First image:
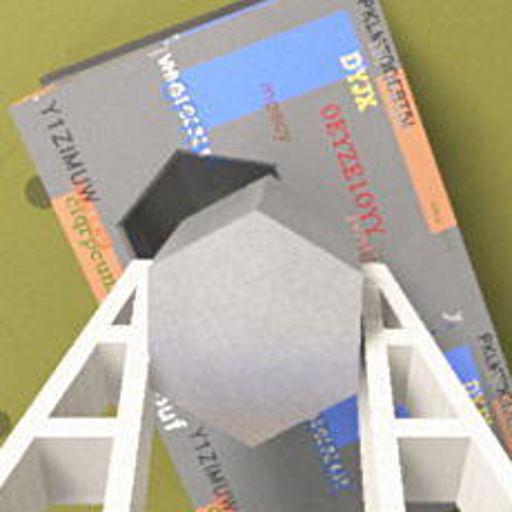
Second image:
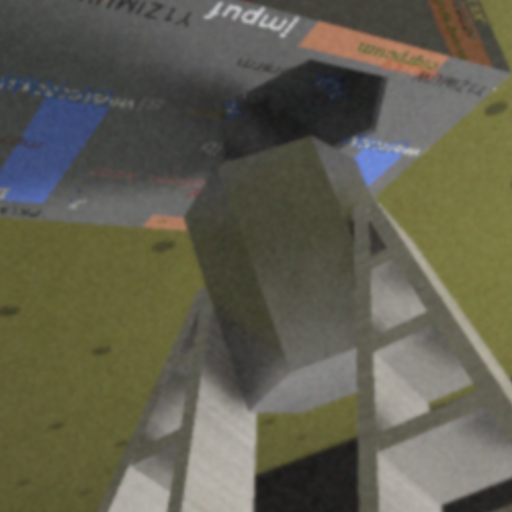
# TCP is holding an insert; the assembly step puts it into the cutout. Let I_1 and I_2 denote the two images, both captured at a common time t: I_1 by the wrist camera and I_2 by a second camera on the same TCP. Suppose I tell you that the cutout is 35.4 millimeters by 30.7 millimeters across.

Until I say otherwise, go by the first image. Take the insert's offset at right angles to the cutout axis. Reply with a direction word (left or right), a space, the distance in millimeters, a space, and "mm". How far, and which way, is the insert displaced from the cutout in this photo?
right 10.0 mm
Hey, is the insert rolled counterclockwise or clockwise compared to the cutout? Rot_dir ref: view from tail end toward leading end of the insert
Clockwise
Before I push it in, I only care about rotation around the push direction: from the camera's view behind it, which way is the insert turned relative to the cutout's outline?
Clockwise
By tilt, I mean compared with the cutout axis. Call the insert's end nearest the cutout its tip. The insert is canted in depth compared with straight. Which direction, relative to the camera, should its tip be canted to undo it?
Toward the camera
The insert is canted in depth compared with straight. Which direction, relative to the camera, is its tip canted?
Away from the camera
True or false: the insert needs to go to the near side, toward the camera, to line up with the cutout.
True
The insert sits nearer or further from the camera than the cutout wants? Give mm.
Further, 1.4 mm.
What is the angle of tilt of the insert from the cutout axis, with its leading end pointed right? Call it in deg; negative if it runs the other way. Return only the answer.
+3
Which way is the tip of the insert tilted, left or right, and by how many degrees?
Right, 3 degrees
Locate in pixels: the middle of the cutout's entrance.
(215, 240)
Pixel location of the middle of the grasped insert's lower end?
(267, 271)
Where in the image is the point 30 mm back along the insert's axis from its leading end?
(257, 313)
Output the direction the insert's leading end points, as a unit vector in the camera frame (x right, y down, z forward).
[-0.04, -0.19, 0.98]
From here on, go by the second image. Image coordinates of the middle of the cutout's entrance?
(303, 119)
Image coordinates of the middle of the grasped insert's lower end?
(271, 188)
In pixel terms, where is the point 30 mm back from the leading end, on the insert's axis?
(324, 328)
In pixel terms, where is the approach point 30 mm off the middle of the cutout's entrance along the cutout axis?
(345, 252)
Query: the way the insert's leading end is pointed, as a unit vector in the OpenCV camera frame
[-0.37, -0.86, 0.36]
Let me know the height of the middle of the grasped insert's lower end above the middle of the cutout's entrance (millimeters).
11.6 mm
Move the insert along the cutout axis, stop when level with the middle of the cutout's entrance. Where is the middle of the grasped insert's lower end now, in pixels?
(257, 138)
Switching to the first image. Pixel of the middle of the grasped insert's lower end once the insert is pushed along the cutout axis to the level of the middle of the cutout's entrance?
(267, 253)
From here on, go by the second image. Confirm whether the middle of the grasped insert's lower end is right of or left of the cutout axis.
Left
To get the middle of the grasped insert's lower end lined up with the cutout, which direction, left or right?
Right
